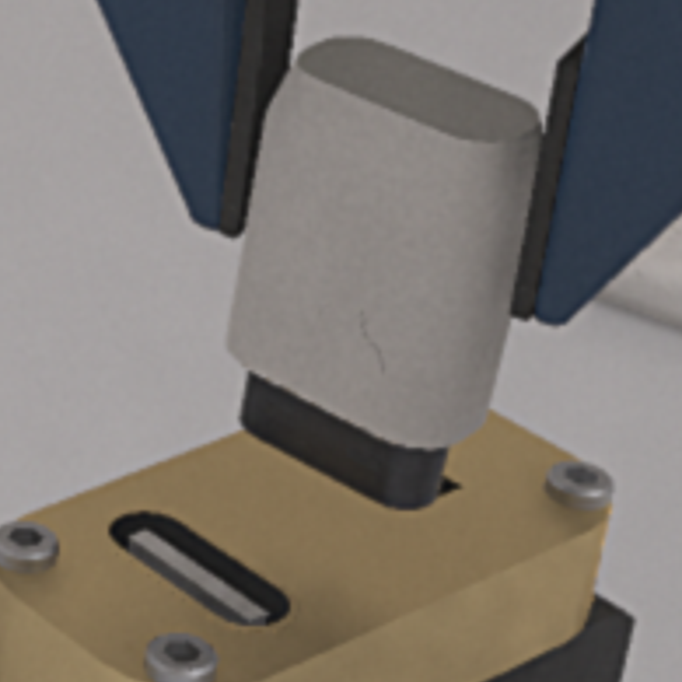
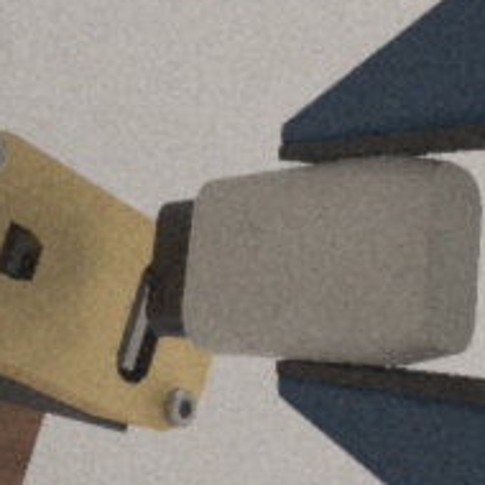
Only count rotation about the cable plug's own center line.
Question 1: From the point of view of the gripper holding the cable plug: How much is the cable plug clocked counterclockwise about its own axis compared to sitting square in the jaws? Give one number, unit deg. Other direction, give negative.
-12.5
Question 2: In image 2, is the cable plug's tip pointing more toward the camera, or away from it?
Away
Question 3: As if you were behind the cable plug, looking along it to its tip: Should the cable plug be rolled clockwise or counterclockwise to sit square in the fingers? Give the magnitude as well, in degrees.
Counterclockwise, 12.5°
